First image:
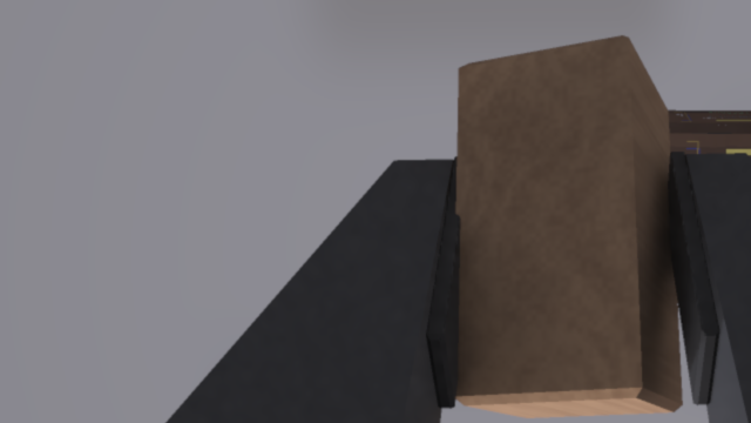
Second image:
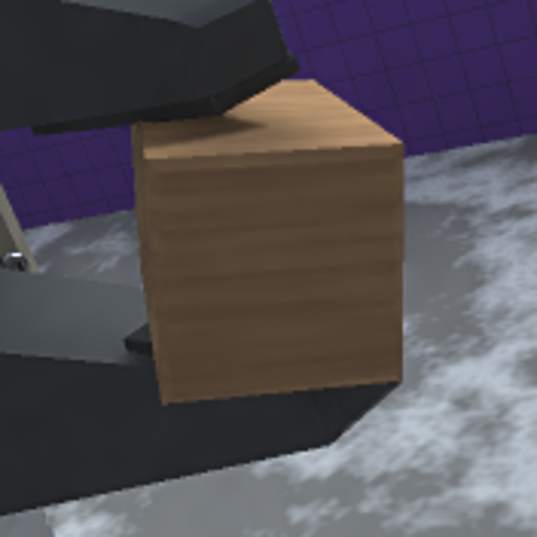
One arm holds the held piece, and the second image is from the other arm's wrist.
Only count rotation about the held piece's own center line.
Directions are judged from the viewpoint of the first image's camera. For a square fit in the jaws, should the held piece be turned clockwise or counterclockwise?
clockwise
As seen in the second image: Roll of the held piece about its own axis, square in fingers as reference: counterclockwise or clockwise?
clockwise
